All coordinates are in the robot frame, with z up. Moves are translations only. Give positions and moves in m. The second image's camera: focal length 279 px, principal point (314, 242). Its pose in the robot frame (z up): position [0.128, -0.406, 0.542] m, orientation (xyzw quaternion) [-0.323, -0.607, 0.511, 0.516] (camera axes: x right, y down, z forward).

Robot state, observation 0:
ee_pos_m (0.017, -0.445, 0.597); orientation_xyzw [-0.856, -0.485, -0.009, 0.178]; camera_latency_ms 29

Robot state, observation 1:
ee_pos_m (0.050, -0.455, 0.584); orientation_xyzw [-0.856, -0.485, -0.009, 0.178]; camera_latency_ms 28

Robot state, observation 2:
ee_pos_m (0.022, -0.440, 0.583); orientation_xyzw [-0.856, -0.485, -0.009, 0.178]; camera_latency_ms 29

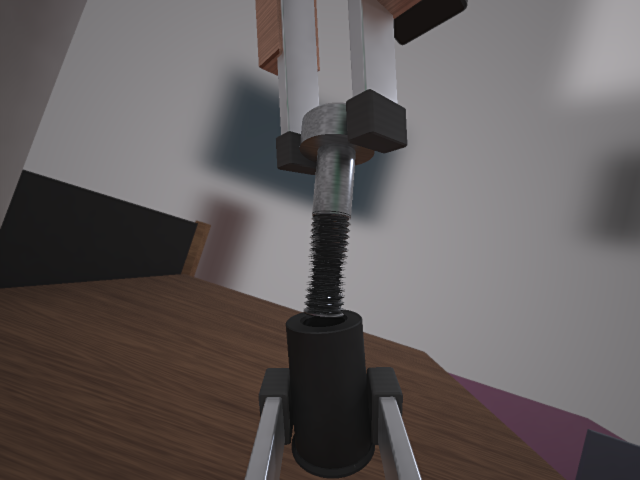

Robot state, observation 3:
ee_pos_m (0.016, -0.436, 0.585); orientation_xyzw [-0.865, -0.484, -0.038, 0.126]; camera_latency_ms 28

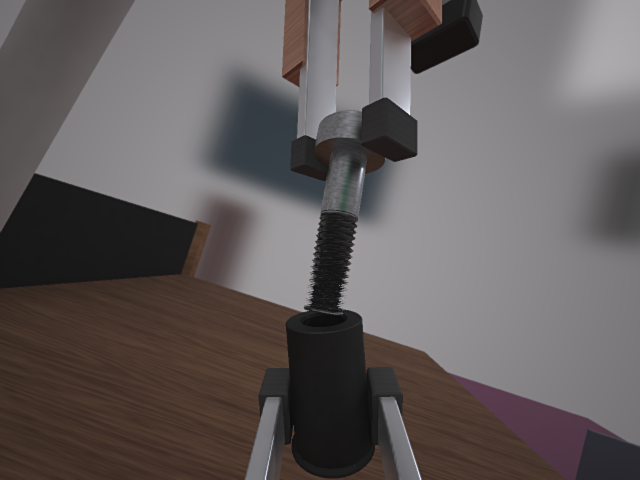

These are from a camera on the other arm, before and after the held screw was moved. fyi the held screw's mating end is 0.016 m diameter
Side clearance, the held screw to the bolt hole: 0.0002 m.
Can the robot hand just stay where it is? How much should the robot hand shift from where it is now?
(0.000, 0.000, 0.000)
